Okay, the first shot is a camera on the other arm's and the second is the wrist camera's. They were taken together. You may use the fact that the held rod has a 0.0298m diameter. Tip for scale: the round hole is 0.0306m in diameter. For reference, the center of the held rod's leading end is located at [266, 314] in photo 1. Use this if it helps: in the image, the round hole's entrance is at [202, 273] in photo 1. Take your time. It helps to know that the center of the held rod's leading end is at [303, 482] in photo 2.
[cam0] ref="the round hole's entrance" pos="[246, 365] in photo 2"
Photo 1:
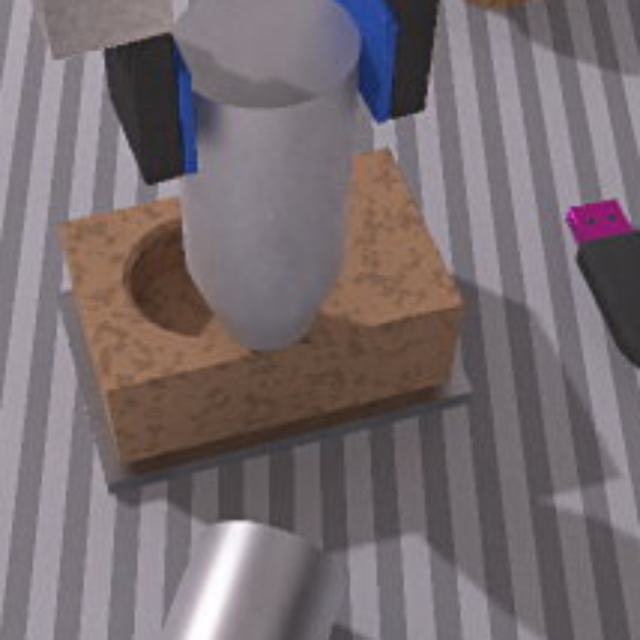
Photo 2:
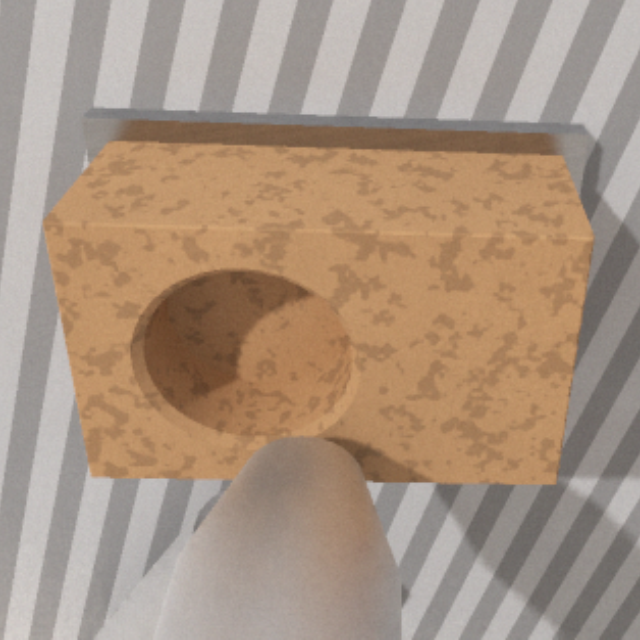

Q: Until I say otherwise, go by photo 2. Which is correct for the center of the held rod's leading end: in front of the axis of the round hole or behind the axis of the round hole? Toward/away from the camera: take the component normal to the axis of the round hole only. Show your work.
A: Photo 2: leading end at [303, 482], round hole at [246, 365]
Photo 1: leading end at [266, 314], round hole at [202, 273]
Let g be the gap along the axis, d the offset away from photo 2's camera, and s the offset to the right in photo 2
s ≈ 11.8 mm
In photo 2 it looks 14.7 mm out along the axis: 0.66 g + 0.75 d - 0.05 s = 14.7
In photo 1 it looks -8.8 mm out along the axis: 0.65 g - 0.76 d = -8.8
Solving: g = 5.1 mm, d = 15.9 mm
Answer: behind
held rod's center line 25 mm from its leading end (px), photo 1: [265, 223]
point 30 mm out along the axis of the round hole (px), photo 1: [194, 167]
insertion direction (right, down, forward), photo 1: [0.04, 0.51, 0.86]
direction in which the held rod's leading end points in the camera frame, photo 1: [0.04, 0.53, 0.85]
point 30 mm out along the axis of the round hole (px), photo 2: [197, 541]
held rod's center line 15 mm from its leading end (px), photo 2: [290, 569]
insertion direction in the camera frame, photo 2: [-0.02, -0.44, 0.90]
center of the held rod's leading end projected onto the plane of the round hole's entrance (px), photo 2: [307, 457]
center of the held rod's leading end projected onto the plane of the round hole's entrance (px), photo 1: [266, 330]
